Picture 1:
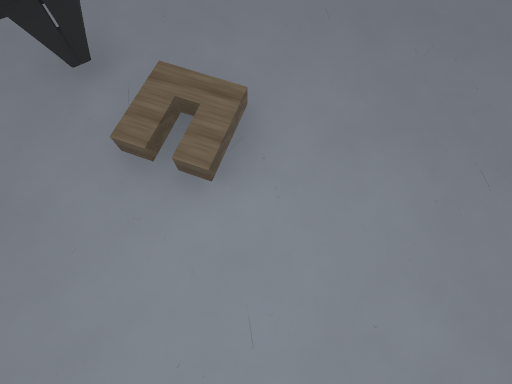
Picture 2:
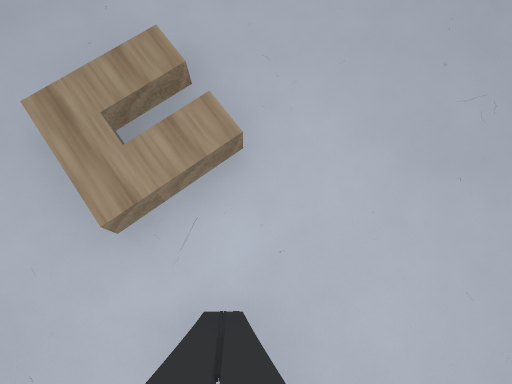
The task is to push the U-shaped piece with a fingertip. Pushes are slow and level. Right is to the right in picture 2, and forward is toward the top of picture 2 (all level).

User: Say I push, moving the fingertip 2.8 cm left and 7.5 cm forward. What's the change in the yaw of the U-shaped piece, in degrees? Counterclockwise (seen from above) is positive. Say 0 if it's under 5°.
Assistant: 6

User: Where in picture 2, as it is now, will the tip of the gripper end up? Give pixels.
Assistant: (169, 149)

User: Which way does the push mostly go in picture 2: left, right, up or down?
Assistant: up
